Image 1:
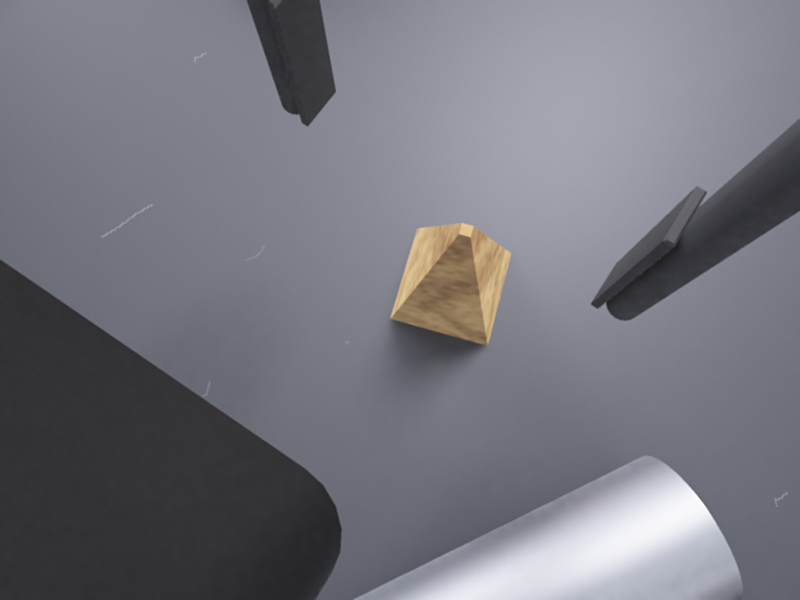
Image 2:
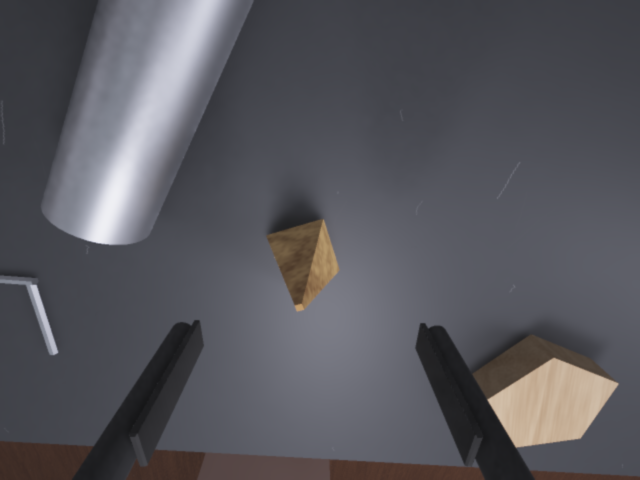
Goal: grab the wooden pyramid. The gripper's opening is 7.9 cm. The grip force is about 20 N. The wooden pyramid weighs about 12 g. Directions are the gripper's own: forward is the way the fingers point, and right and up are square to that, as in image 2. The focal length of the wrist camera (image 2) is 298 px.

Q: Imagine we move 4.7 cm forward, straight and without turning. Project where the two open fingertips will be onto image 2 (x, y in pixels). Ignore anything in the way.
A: (234, 269) and (388, 272)

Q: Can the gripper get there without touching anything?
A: Yes

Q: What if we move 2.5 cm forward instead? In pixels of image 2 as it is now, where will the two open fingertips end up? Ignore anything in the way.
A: (221, 294) and (399, 297)

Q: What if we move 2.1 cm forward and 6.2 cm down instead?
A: (232, 400) and (385, 401)

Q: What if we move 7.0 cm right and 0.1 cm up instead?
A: (392, 333) and (600, 336)

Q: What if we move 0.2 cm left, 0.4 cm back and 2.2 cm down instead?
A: (201, 385) and (406, 386)

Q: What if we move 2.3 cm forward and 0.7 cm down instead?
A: (222, 310) and (398, 312)

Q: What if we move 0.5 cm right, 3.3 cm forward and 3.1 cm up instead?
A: (230, 222) and (414, 226)

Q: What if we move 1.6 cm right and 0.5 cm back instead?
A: (244, 343) and (466, 345)

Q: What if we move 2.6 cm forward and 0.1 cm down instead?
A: (222, 294) and (399, 297)
